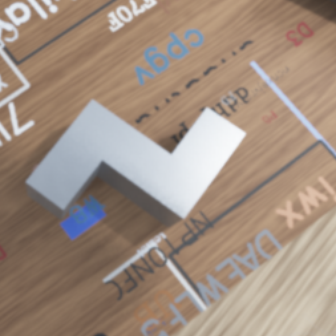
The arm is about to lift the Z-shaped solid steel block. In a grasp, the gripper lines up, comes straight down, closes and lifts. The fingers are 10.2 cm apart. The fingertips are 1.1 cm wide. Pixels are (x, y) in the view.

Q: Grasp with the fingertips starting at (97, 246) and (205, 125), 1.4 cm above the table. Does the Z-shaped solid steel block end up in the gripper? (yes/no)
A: no
